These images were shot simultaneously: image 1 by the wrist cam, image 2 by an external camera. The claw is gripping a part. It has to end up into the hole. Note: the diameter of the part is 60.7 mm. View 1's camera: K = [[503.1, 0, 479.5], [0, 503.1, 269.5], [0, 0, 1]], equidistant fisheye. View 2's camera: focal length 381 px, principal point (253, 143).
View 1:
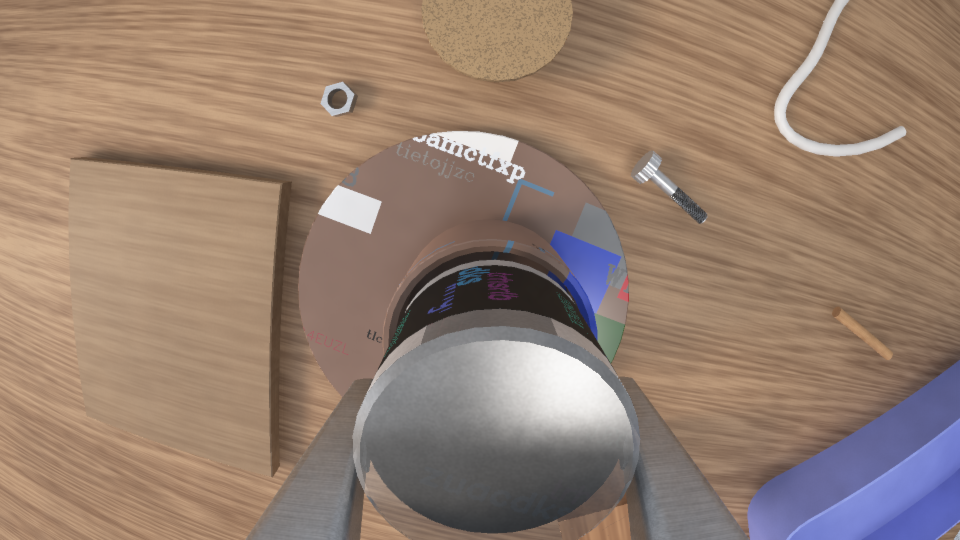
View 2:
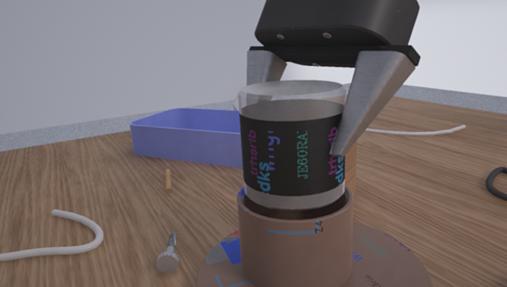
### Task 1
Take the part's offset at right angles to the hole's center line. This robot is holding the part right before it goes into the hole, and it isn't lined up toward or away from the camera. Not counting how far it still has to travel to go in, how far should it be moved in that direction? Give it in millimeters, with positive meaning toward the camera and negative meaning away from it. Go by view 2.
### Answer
+0.8 mm
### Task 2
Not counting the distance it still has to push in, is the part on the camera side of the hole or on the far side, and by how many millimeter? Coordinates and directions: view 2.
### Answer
On the far side, 0.8 mm.
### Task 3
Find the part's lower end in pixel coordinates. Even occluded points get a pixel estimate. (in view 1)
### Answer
(492, 351)
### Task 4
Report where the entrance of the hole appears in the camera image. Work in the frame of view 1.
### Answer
(490, 347)
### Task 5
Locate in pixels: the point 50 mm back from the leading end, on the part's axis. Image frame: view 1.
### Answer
(495, 435)
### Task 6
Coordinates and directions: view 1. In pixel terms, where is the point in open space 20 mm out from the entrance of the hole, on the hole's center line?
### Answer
(491, 373)
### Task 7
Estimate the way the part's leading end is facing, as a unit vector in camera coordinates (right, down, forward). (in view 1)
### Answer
[0.00, -0.23, 0.97]
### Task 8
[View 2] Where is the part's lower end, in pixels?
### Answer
(293, 189)
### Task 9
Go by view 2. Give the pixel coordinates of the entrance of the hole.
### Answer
(294, 194)
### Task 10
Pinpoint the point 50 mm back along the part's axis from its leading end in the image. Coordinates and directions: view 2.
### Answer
(291, 109)
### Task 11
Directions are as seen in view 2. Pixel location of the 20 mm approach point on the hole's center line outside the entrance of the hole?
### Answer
(293, 163)
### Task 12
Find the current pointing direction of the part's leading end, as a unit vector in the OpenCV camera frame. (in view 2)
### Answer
[0.05, 0.96, 0.29]
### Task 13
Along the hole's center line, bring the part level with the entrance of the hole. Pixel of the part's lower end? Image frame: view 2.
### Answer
(294, 193)
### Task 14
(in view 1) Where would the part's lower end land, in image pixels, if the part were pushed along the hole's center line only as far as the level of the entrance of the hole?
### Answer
(491, 348)
